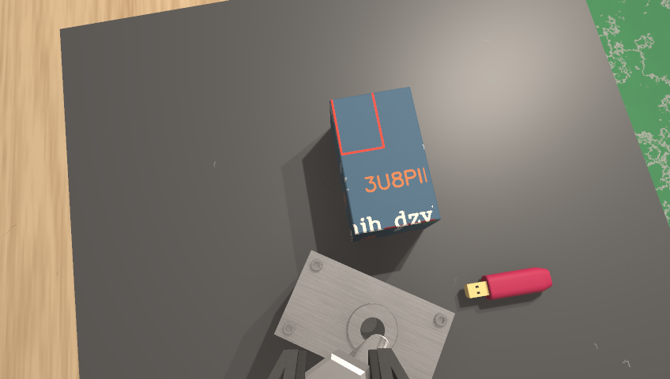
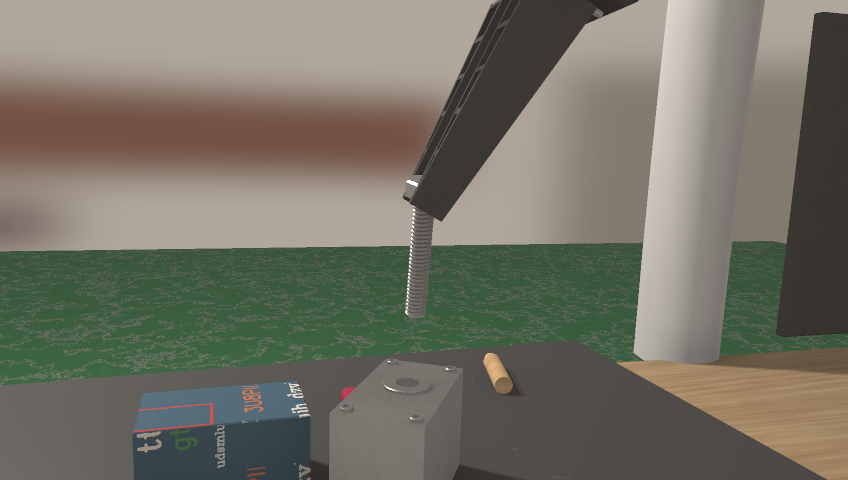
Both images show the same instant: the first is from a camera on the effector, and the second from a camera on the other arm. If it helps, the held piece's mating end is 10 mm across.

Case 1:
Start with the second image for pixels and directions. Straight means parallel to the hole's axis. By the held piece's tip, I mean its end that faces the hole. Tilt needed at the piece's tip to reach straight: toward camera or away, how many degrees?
Toward, 14°
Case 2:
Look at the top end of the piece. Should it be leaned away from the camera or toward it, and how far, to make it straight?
Away from the camera, 14 degrees
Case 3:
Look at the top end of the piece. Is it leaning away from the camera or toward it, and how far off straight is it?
Toward the camera, 14 degrees
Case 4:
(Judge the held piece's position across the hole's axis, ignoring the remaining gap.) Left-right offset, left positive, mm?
-2.6 mm
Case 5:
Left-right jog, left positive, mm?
2.6 mm
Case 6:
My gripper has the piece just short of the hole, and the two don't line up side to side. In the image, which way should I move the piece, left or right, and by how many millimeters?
Left, 2.6 mm
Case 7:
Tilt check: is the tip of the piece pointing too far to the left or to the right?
left
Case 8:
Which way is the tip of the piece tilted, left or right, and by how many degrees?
Left, 3 degrees
